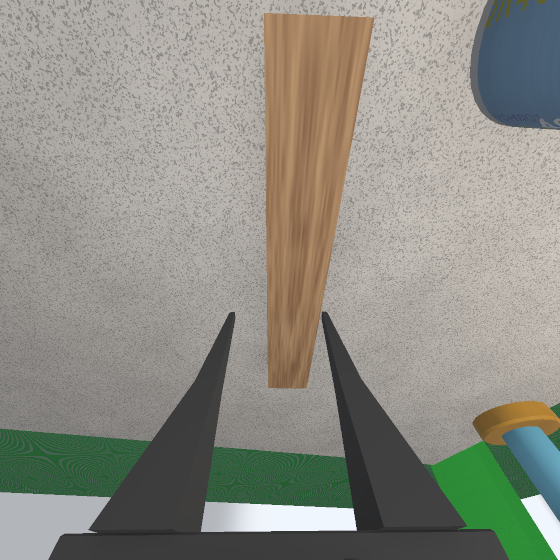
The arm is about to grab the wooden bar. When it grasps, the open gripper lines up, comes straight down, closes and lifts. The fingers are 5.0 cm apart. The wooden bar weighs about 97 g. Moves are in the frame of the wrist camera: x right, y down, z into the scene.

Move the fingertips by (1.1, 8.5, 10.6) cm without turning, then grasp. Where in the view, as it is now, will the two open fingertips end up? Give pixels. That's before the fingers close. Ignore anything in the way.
(265, 380) and (313, 380)

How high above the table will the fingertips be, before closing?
1.0 cm

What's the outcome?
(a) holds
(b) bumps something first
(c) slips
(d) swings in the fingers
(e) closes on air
a

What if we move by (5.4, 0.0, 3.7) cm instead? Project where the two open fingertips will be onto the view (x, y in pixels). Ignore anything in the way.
(318, 306) and (385, 306)
